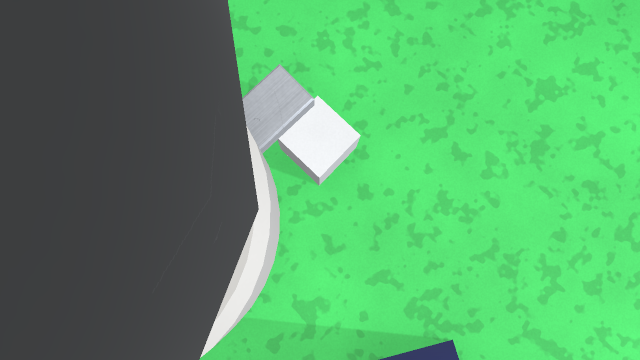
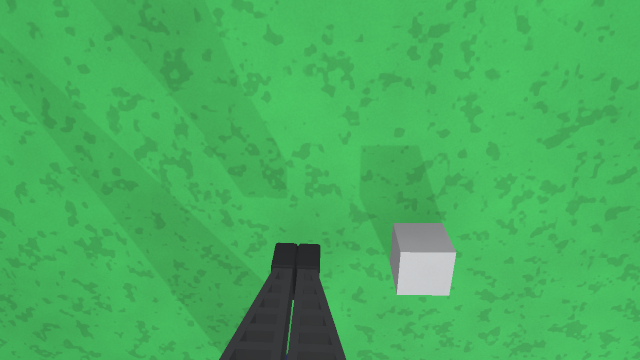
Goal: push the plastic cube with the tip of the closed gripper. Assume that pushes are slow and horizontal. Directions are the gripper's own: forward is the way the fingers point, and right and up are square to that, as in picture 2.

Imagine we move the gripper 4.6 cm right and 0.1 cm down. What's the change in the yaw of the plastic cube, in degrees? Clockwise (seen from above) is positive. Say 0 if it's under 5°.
0
